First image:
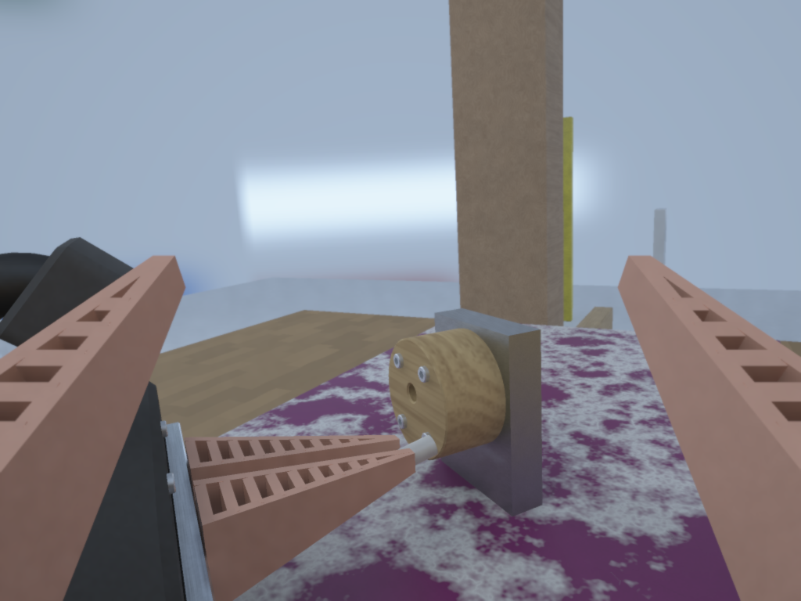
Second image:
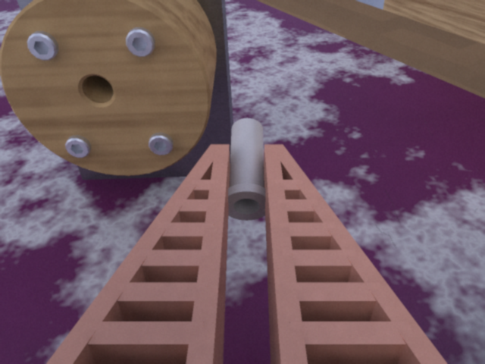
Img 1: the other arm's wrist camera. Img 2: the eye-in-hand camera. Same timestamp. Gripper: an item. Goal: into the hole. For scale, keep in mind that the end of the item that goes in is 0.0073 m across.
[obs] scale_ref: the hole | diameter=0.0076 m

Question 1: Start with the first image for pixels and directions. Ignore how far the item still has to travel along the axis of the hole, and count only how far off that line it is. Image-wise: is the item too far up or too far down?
Too far down

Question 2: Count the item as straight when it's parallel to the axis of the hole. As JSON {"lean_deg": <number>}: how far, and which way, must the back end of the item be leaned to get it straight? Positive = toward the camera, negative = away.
{"lean_deg": 6}

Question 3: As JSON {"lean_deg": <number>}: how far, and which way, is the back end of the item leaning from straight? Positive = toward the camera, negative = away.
{"lean_deg": -6}

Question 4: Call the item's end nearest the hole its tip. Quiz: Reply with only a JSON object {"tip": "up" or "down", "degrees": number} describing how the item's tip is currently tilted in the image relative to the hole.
{"tip": "up", "degrees": 9}

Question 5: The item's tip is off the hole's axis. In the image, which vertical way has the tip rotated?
Up

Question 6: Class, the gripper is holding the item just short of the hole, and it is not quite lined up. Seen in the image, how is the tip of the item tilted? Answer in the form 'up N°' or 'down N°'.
up 9°

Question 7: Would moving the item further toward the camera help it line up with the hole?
No

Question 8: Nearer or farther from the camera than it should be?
nearer
